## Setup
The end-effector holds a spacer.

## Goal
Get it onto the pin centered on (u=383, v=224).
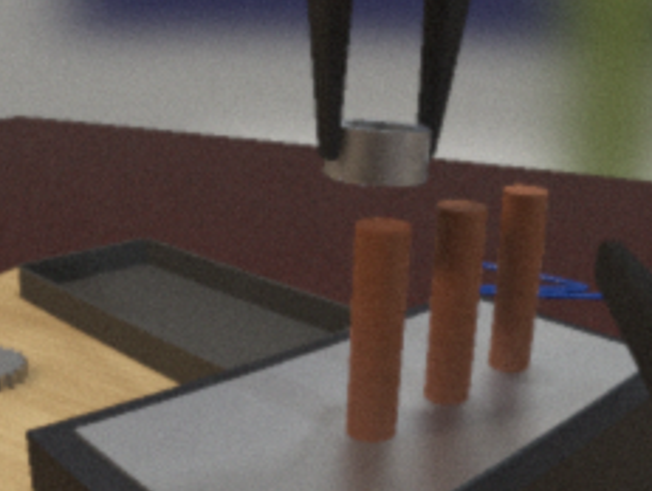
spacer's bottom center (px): (374, 176)
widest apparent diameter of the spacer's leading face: 103 px
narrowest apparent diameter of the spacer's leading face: 18 px
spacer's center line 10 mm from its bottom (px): (377, 142)
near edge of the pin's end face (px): (383, 232)
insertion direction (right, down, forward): [-0.02, 0.98, 0.20]
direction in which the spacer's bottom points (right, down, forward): [-0.07, 0.98, 0.18]
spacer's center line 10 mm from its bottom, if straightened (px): (376, 142)
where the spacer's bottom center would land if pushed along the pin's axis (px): (373, 208)
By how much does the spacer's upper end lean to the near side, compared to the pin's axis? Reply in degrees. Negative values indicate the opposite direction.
-2
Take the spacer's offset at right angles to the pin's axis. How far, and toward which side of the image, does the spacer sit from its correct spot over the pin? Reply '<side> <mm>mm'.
left 3mm
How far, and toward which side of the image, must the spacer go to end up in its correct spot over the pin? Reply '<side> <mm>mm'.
right 3mm
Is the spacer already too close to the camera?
No
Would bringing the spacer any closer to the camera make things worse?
No
